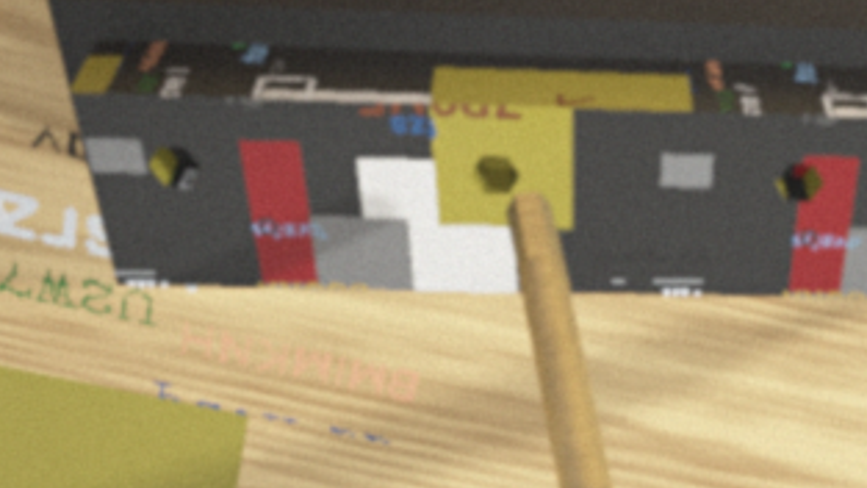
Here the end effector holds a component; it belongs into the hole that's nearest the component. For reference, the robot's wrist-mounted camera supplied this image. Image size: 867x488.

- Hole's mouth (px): (495, 175)
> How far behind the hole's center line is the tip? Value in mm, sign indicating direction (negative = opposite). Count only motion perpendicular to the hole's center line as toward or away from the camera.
-2.5
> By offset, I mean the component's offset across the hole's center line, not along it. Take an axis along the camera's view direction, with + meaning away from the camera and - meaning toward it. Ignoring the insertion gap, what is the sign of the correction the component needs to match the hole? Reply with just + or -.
+
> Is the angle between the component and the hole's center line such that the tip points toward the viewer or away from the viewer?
Toward
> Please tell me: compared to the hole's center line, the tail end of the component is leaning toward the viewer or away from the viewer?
Away
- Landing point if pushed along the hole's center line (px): (530, 159)
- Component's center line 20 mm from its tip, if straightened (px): (522, 313)
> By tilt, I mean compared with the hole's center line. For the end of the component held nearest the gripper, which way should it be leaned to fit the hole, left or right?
left
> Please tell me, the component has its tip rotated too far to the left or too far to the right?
Too far to the left.
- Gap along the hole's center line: 10.1 mm
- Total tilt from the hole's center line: 15 deg
